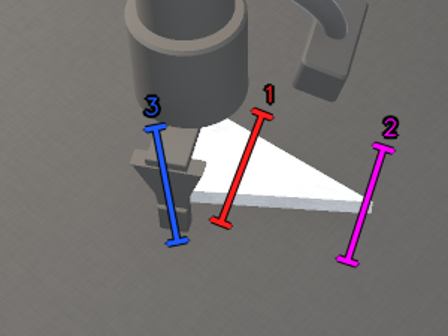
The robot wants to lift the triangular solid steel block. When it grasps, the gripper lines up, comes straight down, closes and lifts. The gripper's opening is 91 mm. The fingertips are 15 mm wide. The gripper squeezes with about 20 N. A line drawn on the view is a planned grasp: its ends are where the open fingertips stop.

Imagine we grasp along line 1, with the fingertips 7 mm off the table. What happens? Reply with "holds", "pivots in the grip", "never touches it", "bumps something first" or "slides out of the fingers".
holds
